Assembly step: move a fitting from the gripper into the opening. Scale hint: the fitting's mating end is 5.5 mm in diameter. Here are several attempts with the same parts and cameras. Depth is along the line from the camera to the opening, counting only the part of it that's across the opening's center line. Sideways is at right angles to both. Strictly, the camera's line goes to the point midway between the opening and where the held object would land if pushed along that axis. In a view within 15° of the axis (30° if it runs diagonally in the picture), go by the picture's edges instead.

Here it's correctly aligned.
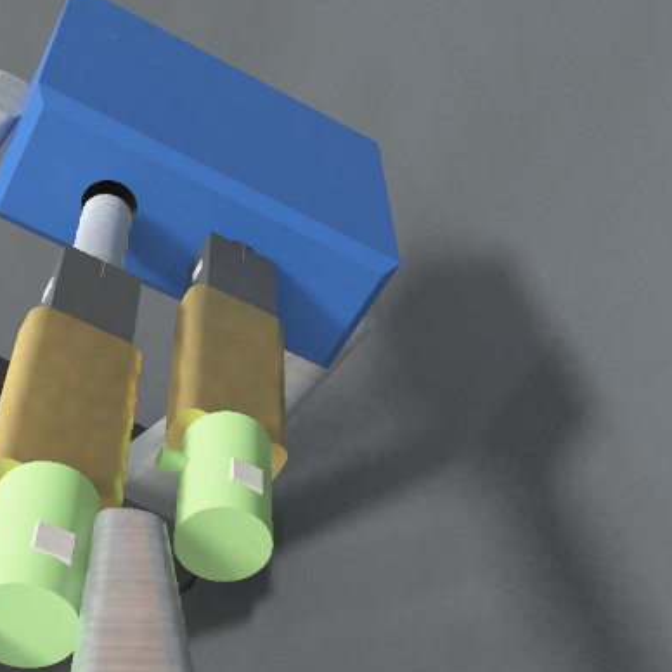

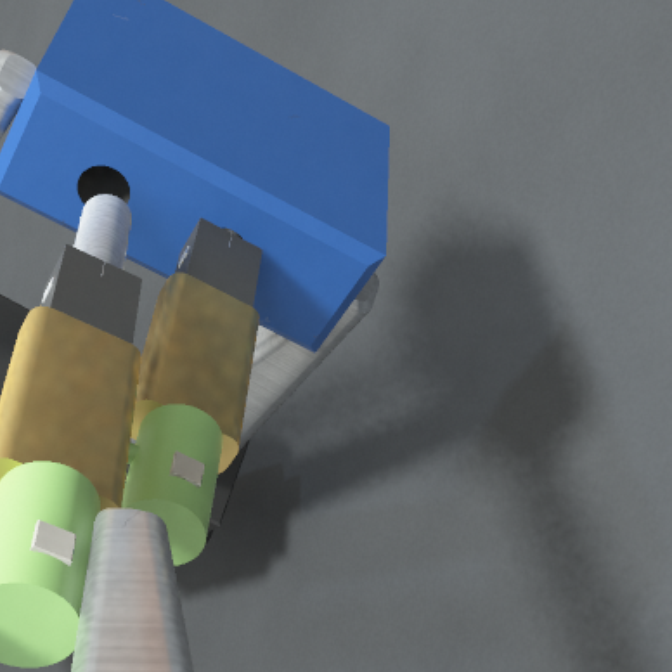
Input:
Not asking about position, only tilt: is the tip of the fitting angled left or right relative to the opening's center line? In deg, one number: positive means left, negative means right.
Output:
+3.7
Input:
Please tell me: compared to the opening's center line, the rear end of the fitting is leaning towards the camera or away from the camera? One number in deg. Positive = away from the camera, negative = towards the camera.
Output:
-5.0
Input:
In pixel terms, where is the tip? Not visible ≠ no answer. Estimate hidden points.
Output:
(107, 213)
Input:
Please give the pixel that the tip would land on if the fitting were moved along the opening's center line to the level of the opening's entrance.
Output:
(120, 179)
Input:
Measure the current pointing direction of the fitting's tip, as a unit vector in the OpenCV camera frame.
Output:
[0.03, -0.62, 0.78]

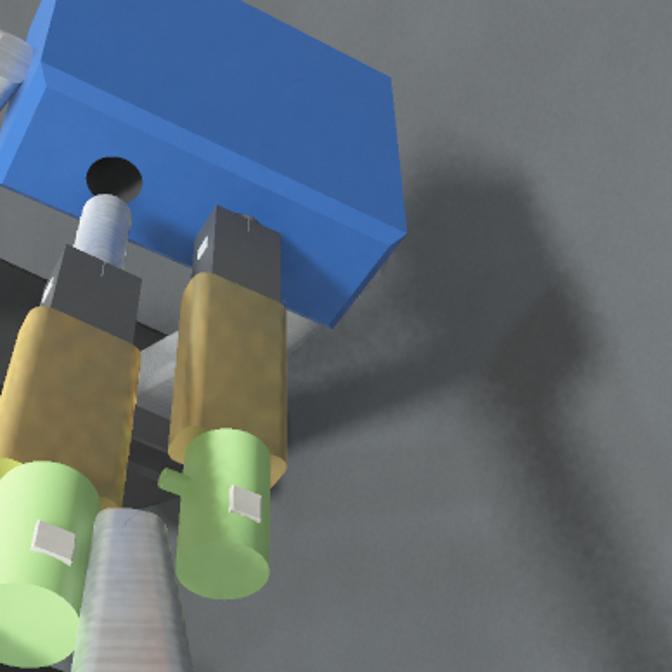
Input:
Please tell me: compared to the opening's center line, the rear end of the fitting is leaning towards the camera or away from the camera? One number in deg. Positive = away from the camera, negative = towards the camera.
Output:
-9.5
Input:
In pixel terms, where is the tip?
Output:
(107, 213)
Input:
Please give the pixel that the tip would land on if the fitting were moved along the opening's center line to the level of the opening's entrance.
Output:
(110, 196)
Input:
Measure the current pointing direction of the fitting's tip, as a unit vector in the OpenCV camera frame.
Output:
[0.03, -0.62, 0.78]

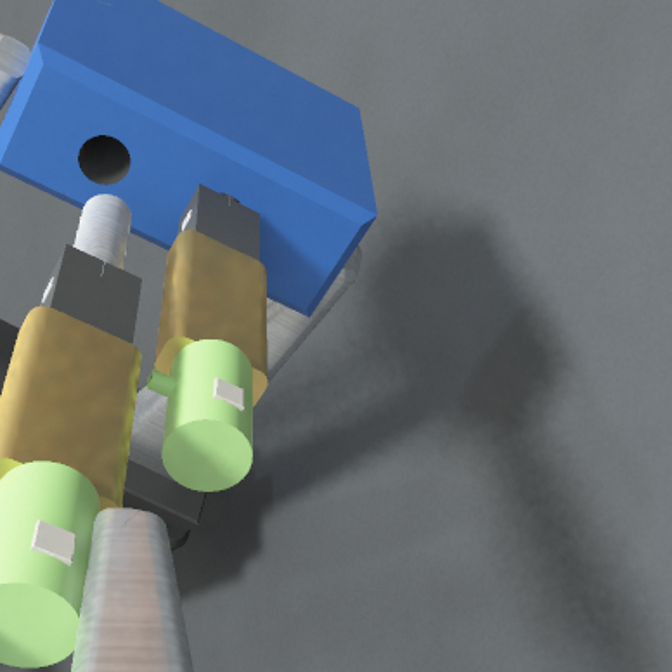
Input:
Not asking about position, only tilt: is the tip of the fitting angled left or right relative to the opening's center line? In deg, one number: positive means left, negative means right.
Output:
0.0
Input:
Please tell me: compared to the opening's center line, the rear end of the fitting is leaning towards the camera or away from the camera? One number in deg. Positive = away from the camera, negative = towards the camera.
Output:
0.0
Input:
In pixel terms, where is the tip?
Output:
(107, 213)
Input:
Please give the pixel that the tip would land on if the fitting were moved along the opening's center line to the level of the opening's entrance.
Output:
(118, 160)
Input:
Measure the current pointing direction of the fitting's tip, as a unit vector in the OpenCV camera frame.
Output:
[0.03, -0.62, 0.78]
